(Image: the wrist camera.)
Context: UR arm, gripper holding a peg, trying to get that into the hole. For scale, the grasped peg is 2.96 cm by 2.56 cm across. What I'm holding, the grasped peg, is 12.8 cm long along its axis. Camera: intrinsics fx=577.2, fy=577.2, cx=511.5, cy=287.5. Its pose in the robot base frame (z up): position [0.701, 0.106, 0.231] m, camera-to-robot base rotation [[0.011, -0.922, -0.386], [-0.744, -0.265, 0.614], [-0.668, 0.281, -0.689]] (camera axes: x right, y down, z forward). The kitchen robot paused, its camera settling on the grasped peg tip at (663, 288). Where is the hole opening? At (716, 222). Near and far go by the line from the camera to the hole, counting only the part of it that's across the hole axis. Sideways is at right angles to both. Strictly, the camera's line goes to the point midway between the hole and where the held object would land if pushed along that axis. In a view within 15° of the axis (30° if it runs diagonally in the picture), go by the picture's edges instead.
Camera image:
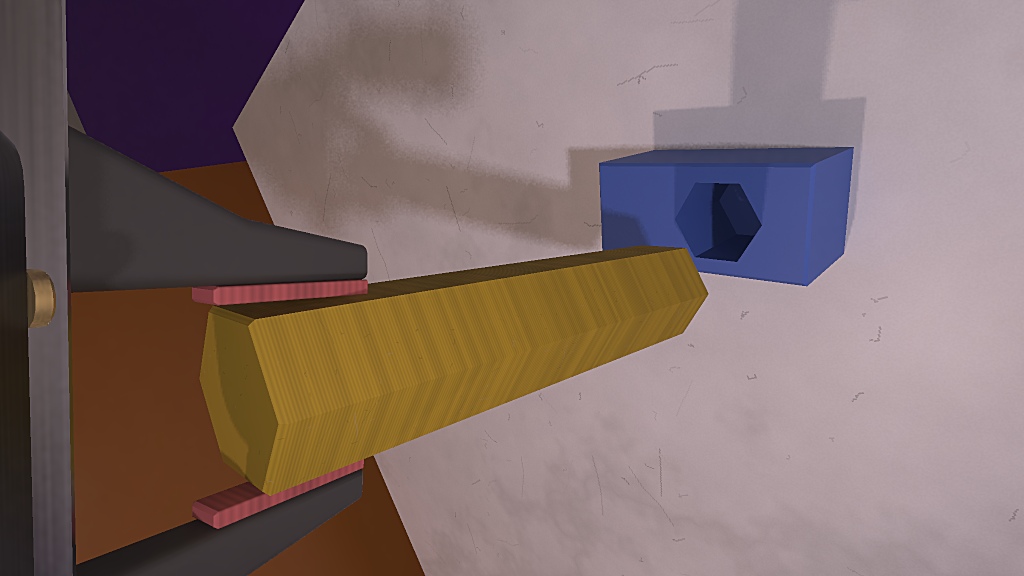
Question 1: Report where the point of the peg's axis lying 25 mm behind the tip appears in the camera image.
(618, 299)

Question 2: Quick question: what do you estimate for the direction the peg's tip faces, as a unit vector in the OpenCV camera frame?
[0.68, -0.13, 0.72]

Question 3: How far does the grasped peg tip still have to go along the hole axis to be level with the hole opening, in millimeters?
34.5 mm

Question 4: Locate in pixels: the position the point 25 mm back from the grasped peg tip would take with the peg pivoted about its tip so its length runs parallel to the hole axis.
(619, 313)

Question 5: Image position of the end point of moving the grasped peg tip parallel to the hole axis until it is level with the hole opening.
(711, 260)

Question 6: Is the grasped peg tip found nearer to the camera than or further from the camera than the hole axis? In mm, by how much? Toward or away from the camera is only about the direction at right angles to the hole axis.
8.2 mm further

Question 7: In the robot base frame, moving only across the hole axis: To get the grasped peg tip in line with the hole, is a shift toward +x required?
yes

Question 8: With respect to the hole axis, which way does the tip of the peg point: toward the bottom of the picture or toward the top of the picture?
down

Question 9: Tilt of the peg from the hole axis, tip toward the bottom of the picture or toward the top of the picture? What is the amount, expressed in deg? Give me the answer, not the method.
8 degrees down

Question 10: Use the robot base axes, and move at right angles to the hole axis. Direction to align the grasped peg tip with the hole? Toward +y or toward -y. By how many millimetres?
0.5 mm +y

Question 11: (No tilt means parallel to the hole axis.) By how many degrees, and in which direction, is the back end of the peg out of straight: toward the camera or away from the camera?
4°, toward the camera

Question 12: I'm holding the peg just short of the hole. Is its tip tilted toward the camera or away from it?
Away from the camera.

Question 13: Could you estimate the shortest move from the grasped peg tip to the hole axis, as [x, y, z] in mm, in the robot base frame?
[13.6, 0.5, 0.0]

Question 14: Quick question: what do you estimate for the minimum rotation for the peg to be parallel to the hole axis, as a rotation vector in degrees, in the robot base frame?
[2, -9, 0]

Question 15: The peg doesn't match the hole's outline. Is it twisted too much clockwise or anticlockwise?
anticlockwise

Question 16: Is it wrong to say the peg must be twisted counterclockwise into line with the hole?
Yes
